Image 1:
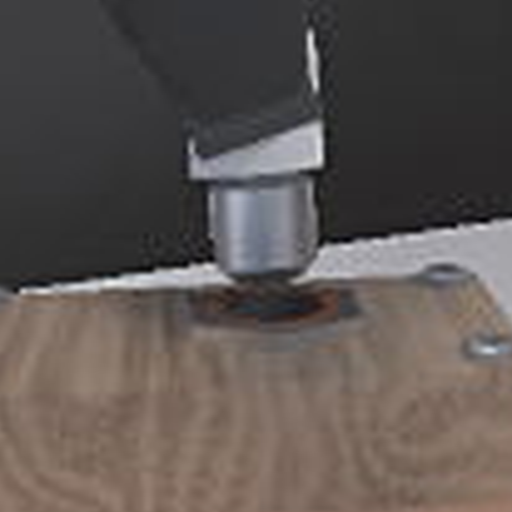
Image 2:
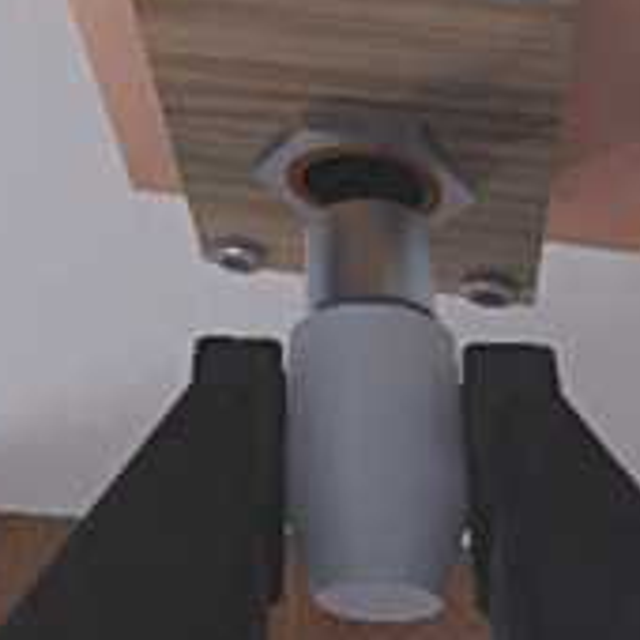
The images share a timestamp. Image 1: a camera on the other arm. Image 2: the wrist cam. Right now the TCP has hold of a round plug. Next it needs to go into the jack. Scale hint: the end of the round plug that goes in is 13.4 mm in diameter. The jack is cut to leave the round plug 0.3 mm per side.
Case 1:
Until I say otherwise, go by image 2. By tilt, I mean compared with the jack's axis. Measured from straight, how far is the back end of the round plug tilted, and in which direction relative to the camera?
4°, toward the camera
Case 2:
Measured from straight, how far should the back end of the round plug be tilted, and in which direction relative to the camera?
4°, away from the camera
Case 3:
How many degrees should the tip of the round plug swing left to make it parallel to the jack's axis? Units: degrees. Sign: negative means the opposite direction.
-7
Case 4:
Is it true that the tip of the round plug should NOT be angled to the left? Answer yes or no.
yes
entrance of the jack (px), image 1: [273, 306]
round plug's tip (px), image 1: [268, 277]
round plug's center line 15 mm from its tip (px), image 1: [257, 161]
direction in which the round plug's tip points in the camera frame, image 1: [0.10, 0.97, 0.21]
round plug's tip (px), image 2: [368, 216]
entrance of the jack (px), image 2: [363, 186]
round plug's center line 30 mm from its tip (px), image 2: [376, 518]
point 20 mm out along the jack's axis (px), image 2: [342, 371]
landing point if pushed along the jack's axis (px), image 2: [371, 185]
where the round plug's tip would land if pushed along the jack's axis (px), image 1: [269, 304]
